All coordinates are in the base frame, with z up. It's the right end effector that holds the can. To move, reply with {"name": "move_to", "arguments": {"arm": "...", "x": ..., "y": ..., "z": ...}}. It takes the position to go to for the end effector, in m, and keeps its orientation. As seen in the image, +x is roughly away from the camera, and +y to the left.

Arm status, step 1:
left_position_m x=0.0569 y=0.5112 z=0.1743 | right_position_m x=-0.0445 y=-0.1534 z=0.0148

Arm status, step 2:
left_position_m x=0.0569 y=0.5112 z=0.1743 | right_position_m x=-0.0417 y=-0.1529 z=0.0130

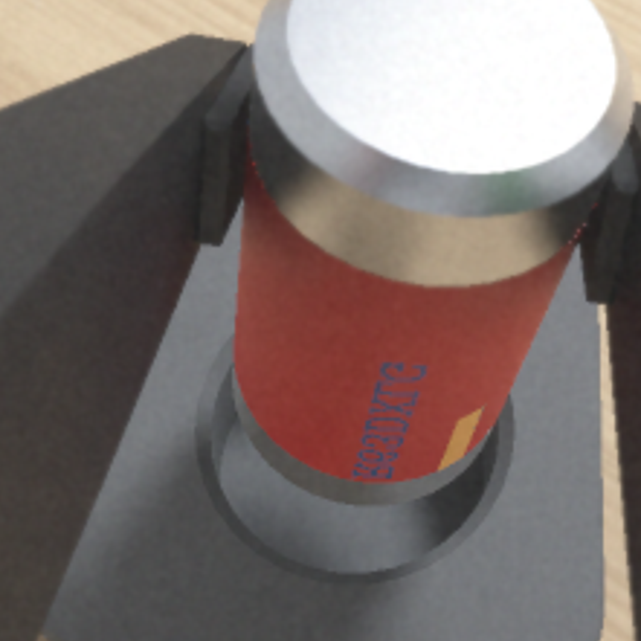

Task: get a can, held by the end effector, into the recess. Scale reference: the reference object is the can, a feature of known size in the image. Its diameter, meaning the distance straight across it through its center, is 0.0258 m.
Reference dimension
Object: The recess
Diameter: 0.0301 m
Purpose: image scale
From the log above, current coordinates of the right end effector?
x=-0.0417 y=-0.1529 z=0.0130

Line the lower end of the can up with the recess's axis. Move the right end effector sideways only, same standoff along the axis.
{"name": "move_to", "arguments": {"arm": "right", "x": -0.0415, "y": -0.1523, "z": 0.0130}}
